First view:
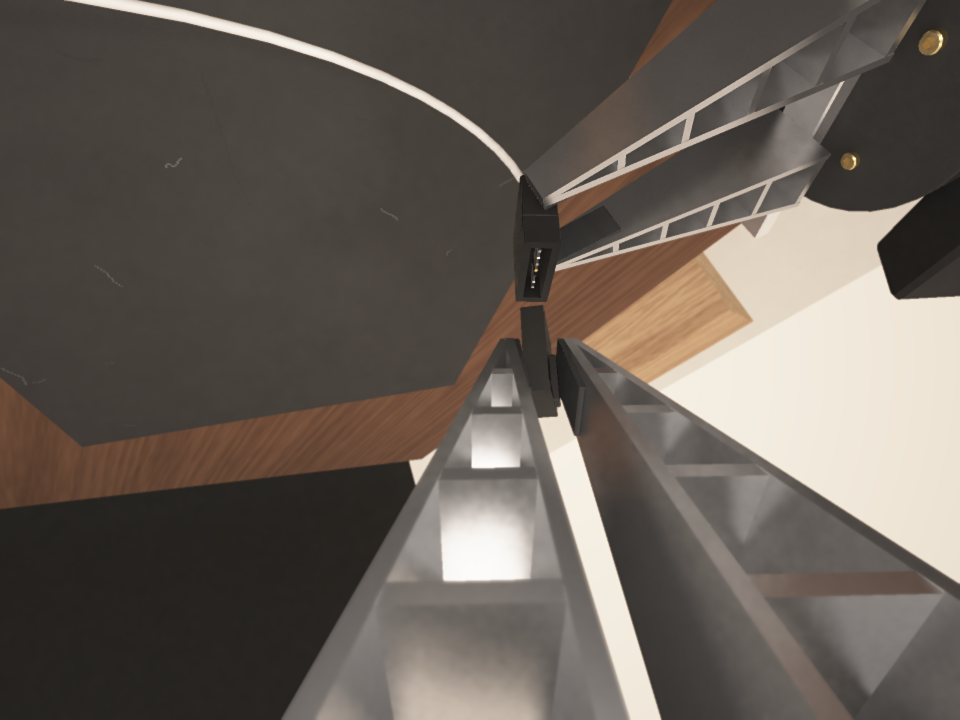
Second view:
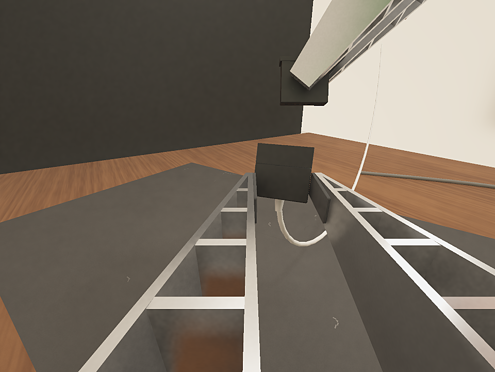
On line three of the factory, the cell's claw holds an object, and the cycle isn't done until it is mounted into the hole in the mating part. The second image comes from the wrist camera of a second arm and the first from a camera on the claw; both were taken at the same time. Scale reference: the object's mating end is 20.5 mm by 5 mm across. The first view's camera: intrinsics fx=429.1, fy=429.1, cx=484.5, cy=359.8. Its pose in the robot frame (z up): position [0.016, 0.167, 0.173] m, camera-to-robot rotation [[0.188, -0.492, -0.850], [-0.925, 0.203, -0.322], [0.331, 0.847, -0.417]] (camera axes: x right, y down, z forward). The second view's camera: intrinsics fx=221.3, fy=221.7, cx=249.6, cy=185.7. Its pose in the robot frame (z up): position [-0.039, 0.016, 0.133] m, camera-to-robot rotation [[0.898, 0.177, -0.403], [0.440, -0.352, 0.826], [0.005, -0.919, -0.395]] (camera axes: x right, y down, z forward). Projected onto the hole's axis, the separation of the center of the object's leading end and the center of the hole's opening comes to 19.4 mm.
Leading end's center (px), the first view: [536, 326]
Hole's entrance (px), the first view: [536, 274]
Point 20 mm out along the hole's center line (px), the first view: [540, 339]
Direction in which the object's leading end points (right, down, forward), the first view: [-0.02, -0.93, 0.37]
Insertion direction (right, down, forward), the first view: [0.00, -0.89, 0.46]
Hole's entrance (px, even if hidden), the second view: [286, 146]
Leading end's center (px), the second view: [303, 104]
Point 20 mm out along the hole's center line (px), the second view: [291, 101]
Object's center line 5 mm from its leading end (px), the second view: [303, 92]
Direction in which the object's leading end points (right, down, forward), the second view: [-0.01, 1.00, 0.08]
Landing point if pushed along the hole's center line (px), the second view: [297, 147]
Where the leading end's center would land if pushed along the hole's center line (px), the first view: [532, 262]
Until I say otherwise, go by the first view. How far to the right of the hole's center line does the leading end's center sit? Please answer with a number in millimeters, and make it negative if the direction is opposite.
-0.7
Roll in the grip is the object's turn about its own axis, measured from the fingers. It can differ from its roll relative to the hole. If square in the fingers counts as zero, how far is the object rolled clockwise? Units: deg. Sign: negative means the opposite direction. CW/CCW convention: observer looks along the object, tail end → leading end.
-14
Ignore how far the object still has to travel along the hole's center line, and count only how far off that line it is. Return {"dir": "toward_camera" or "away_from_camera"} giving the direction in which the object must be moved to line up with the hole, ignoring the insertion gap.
{"dir": "away_from_camera"}
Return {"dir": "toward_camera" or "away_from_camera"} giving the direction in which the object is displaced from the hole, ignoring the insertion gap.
{"dir": "toward_camera"}
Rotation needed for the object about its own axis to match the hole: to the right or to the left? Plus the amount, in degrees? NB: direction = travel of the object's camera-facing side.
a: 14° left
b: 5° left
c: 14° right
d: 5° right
c
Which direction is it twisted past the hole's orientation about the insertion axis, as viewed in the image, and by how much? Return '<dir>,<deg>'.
counterclockwise,14
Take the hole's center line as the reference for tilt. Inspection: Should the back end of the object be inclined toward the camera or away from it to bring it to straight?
The back end should be inclined 6° toward the camera.
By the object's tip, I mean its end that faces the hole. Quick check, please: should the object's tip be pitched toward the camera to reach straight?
No
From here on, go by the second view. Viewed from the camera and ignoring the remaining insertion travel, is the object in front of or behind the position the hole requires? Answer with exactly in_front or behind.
behind
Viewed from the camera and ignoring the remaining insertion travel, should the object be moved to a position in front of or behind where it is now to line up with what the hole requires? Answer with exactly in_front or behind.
in_front
